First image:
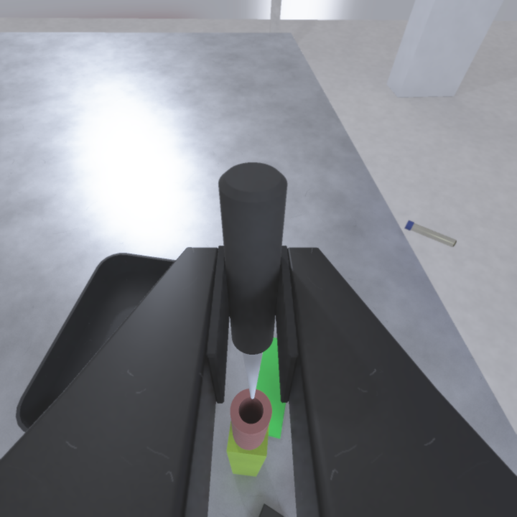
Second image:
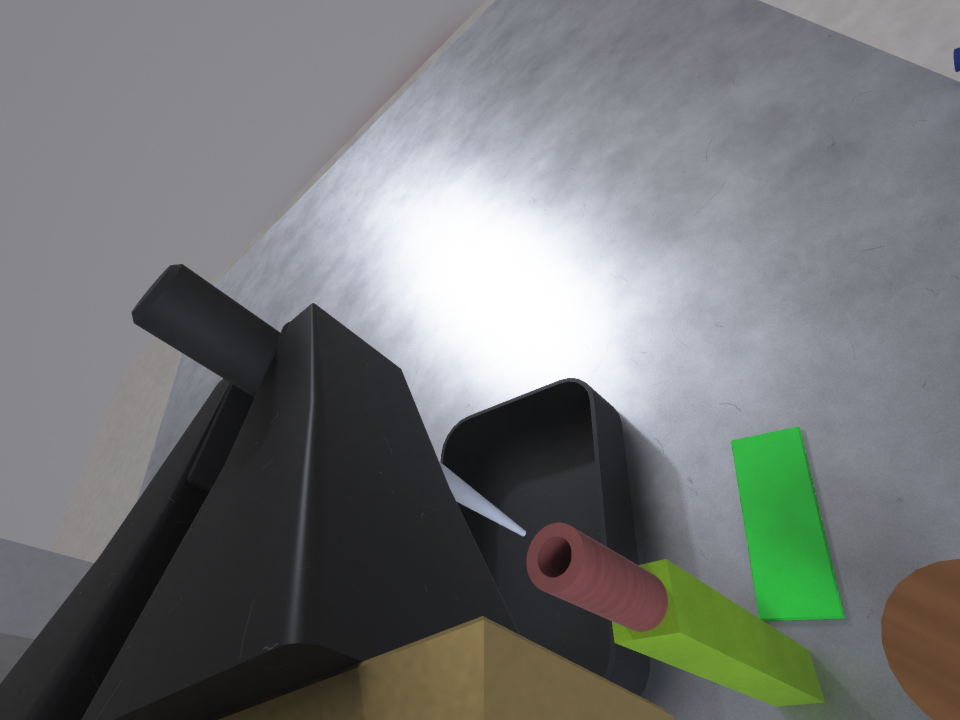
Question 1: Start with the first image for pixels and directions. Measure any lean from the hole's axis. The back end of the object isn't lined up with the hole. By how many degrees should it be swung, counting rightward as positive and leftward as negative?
+2°
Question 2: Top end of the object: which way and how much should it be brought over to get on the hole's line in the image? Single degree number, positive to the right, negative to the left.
2°
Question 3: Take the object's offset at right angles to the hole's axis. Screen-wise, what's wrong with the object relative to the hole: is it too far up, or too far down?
It's too far up on the screen.
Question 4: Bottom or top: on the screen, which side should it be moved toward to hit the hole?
bottom
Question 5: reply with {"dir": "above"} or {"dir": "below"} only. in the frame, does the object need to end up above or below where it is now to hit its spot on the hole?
{"dir": "below"}
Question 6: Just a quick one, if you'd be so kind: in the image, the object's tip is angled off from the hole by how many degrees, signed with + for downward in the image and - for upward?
+7°
